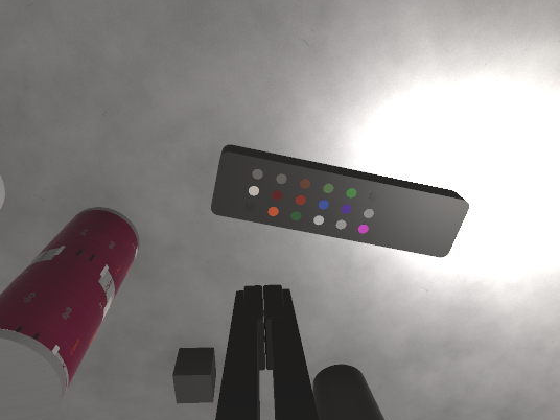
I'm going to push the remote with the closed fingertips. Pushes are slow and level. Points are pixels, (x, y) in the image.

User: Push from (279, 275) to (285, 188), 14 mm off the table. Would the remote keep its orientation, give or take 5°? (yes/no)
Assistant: no
